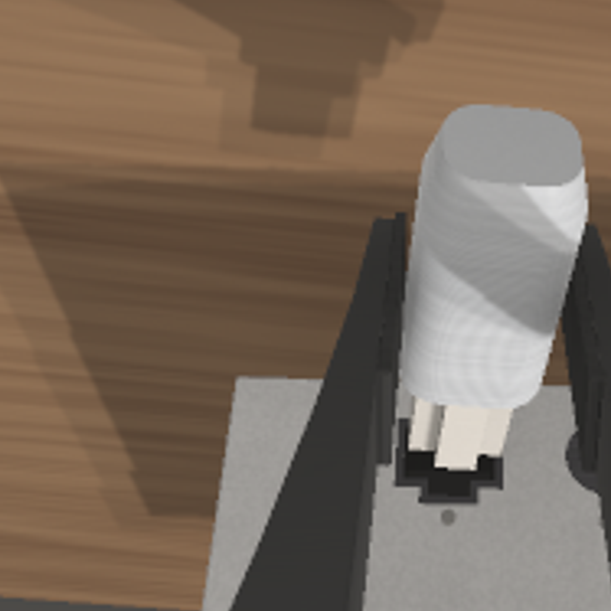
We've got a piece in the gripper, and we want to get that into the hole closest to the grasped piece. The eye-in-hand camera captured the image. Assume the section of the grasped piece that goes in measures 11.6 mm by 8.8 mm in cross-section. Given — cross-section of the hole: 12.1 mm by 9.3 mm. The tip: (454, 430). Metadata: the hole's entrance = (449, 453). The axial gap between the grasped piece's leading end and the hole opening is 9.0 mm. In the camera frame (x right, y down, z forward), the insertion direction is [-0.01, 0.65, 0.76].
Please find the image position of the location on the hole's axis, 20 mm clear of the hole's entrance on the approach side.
(452, 386)

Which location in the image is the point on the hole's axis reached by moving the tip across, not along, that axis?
(450, 424)

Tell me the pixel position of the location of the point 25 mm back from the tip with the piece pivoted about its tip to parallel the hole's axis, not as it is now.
(458, 336)

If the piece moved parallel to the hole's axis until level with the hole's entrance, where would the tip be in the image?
(453, 458)

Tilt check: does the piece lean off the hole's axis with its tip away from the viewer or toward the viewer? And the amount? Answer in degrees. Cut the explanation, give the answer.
9° toward

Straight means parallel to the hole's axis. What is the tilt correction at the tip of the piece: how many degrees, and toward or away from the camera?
9° away from the camera

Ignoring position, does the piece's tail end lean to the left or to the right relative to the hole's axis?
right

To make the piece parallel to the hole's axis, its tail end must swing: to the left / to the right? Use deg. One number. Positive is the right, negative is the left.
-5

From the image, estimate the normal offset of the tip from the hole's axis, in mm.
0.9
